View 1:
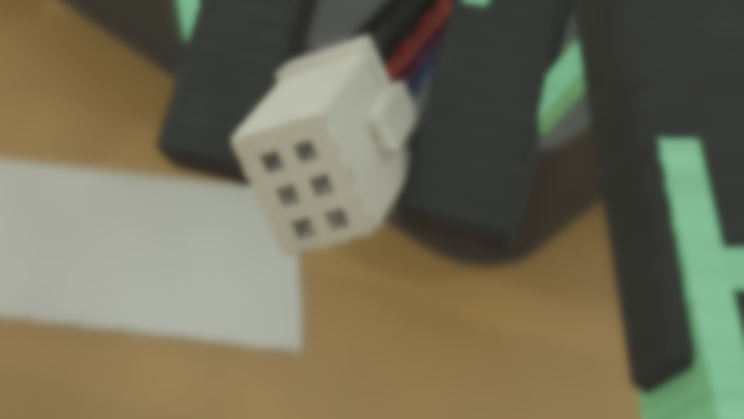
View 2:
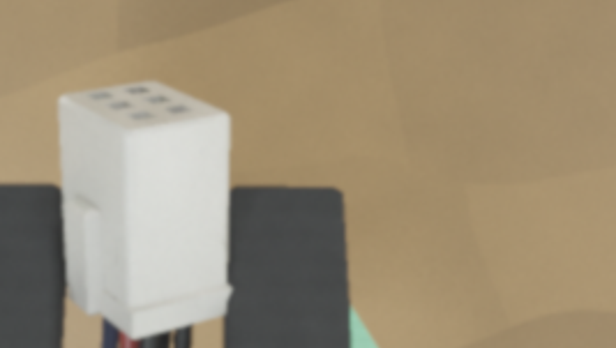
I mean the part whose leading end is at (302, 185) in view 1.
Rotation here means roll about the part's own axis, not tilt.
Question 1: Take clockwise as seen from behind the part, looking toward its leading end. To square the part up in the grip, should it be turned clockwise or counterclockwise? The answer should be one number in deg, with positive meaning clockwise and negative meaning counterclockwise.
-31.2
